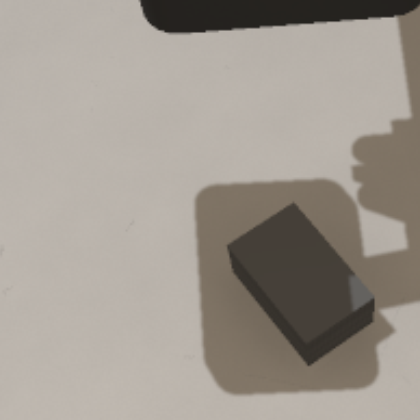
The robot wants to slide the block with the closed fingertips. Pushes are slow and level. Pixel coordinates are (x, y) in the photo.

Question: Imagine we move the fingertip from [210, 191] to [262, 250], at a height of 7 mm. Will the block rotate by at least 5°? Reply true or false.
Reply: false
